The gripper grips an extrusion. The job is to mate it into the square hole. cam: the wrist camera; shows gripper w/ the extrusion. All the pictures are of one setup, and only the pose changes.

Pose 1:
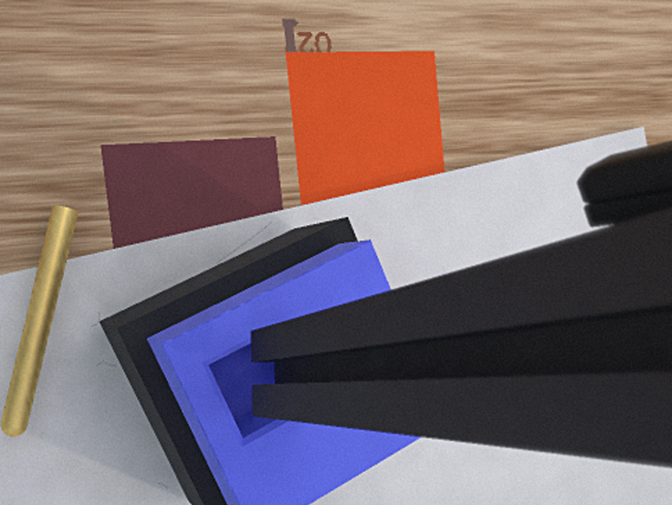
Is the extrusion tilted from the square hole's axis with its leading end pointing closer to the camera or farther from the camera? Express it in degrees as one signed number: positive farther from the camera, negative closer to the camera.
4

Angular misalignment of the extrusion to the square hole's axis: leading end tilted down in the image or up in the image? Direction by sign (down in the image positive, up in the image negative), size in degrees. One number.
6
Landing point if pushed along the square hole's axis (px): x=275, y=367

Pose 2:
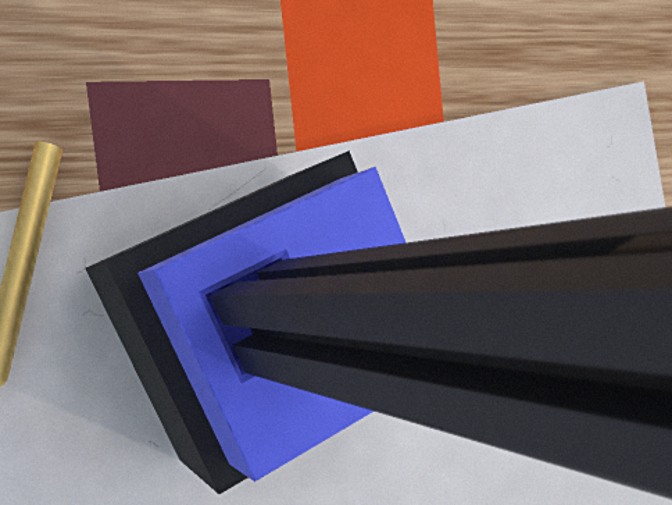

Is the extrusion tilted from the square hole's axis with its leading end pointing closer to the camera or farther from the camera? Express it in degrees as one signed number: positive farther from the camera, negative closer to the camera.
0

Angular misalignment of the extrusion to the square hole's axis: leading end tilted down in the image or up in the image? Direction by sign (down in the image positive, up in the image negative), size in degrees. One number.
0
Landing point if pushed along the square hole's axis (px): x=263, y=315

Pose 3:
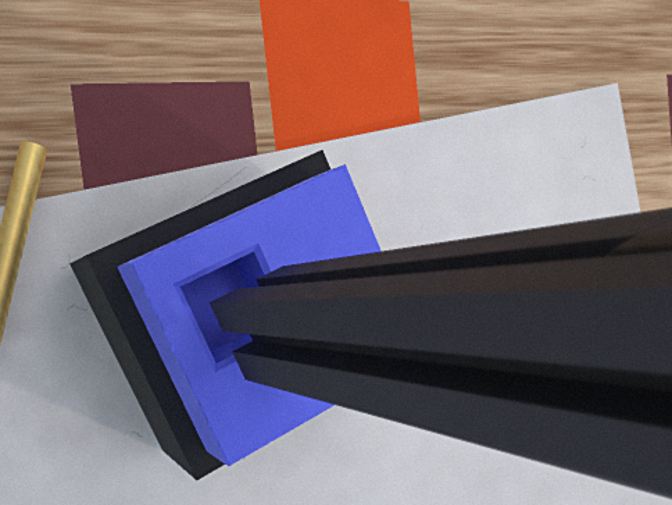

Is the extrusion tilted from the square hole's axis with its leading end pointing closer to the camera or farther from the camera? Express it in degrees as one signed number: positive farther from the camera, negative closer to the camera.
0

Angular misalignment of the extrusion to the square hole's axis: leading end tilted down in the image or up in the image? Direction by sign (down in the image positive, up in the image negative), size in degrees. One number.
0
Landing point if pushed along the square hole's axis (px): x=250, y=321
